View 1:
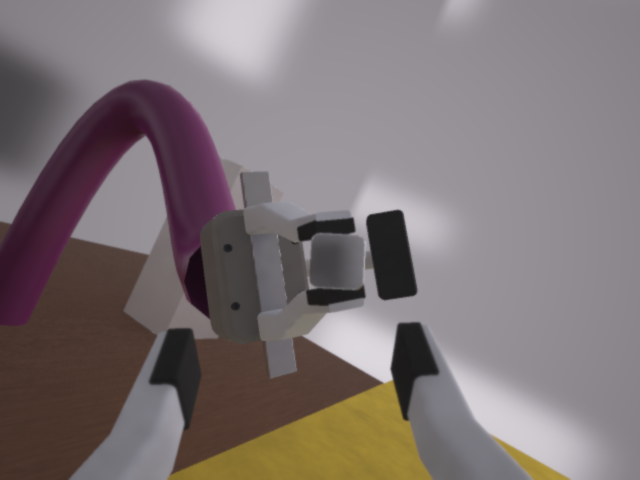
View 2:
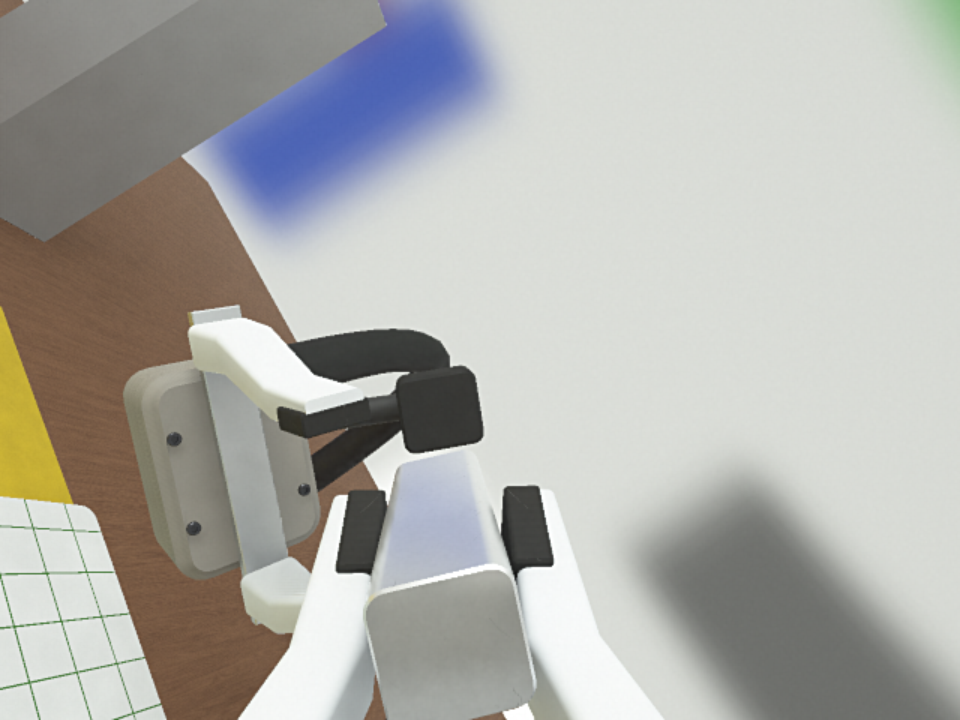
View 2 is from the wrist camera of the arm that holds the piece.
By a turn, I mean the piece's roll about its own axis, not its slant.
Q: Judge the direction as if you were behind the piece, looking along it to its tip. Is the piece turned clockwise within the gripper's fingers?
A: No
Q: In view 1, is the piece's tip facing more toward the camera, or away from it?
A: Toward
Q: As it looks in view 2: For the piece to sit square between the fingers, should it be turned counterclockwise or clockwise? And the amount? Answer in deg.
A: Clockwise, 11°
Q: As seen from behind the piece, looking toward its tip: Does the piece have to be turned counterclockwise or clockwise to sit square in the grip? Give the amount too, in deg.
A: Clockwise, 11°
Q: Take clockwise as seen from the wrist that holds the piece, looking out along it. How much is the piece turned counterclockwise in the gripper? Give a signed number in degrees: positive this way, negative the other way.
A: 11
